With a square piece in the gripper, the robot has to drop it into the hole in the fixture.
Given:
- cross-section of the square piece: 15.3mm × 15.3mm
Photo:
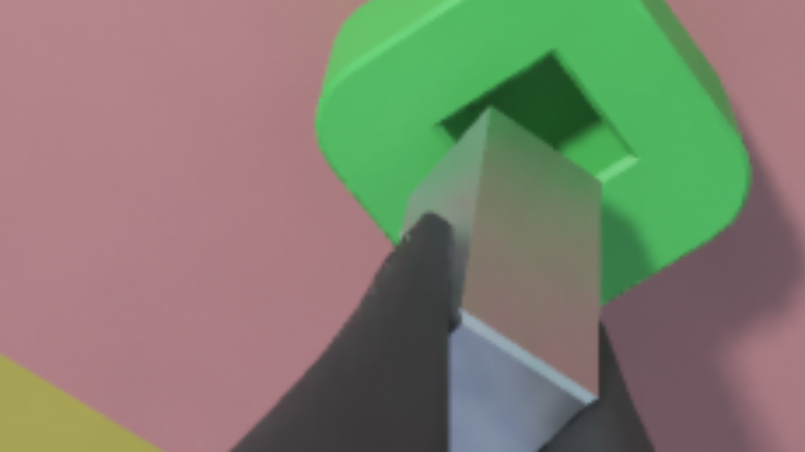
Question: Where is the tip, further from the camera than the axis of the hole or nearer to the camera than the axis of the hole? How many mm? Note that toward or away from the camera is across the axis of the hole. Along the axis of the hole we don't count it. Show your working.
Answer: Tip at (504, 184), hole at (535, 143)
Gap along the axis ≈ 5.2 mm
Pushed straight in, it lands at (504, 162)
Its miss has a component of 17.5 px further from the camera
Scale that way ≈ 7.83 px/mm
Offset = 17.5 / 7.83 = 2.2 mm
Answer: Further, 2.2 mm
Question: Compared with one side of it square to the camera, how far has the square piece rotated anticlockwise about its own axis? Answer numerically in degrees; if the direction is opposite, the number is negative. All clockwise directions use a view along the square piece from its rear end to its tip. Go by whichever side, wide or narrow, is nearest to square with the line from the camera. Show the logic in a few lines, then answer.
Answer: Across its tip, its midline runs from (454, 151) to (554, 217)
Square to the camera, that would run from (443, 177) to (566, 192)
So it's rolled about 31° clockwise
Answer: -31
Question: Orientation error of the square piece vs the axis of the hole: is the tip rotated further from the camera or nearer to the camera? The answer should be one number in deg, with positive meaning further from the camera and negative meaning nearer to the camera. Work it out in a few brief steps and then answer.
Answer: If it were straight, the square piece would be seen about 29° from end-on
It's seen about 36° from end-on
Its rear end leans 36 - 29 = 7° further from the camera, so its tip points nearer to the camera
Answer: -7
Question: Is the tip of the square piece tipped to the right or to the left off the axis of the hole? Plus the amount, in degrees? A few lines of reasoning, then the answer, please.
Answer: Tip at (504, 184)
30 mm back along its center line: (482, 375)
If it were straight, that would be at (507, 348)
The difference has a component of 26.0 px to the left
At about 10.82 px/mm, that's 26.0 / 10.82 = 2.4 mm
Its rear end leans asin(2.4 / 30) = 5° that way, so its tip points to the right
Answer: Right, 5°
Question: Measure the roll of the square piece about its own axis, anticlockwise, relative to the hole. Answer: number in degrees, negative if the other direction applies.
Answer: 18
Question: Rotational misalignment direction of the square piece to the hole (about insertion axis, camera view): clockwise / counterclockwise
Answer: counterclockwise
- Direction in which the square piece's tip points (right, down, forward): [0.08, -0.39, 0.92]
